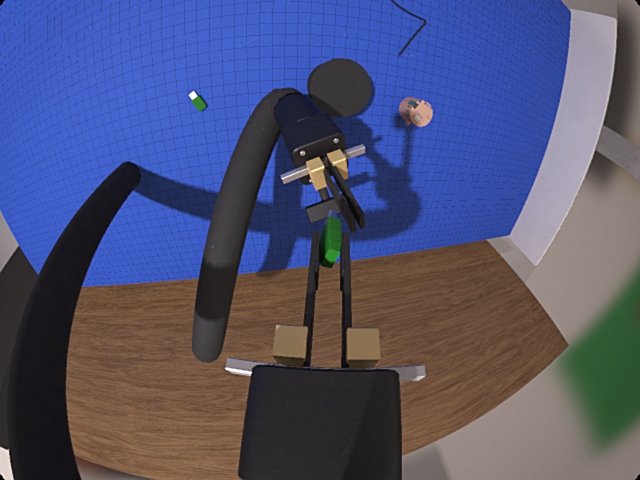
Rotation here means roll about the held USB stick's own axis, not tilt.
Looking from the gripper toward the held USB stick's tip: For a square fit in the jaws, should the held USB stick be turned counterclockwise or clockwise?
Counterclockwise
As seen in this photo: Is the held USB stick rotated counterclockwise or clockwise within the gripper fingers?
Clockwise
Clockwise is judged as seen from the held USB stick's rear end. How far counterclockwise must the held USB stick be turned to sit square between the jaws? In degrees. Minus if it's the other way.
19
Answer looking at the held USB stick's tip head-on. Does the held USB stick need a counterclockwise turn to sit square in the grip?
No
